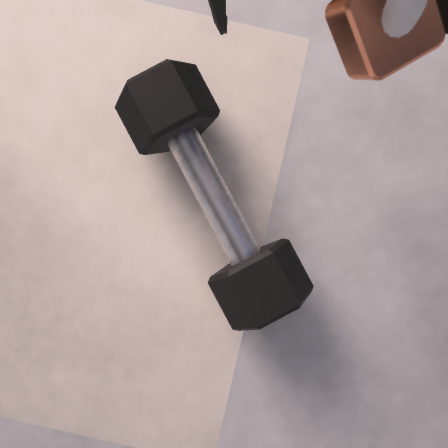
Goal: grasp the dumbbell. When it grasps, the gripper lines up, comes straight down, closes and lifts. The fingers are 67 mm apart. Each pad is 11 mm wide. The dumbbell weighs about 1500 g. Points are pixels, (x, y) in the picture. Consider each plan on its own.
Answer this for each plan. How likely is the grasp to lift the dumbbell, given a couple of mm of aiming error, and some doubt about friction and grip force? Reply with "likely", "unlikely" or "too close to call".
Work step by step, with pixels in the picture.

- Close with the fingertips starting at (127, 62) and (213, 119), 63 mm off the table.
Way in: clear.
Between the pads: nothing. They close 5 mm short of it.
Answer: unlikely

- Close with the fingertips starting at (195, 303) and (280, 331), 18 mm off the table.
Way in: clear.
The fingers overlap it by 39 mm from their tips.
They meet a corner or a slope.
That's too steep for friction to hold.
Answer: unlikely
